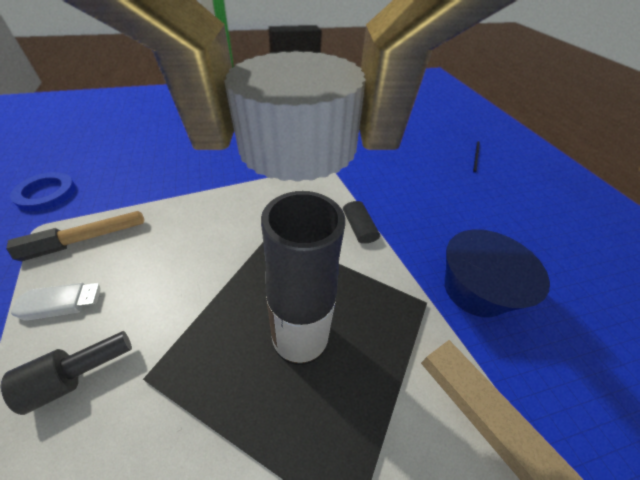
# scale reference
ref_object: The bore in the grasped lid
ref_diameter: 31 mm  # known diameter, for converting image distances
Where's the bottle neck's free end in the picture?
(303, 216)
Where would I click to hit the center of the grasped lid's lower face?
(297, 145)
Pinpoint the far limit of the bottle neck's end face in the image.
(303, 190)
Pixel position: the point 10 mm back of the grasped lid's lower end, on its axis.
(296, 112)
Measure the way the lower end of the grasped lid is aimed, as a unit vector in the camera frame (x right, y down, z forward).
[0.00, 0.66, 0.75]
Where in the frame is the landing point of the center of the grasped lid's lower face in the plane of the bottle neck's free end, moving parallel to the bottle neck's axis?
(297, 206)
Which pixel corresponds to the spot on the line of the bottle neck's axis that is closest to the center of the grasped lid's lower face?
(305, 155)
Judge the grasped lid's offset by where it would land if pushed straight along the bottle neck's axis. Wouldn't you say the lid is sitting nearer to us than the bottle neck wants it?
No
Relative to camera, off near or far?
Far
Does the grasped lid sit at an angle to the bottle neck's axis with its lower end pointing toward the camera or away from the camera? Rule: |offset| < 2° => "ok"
ok
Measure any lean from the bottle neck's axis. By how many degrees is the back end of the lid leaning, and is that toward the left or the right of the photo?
2°, toward the left.
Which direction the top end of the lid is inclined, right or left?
It is inclined to the left.
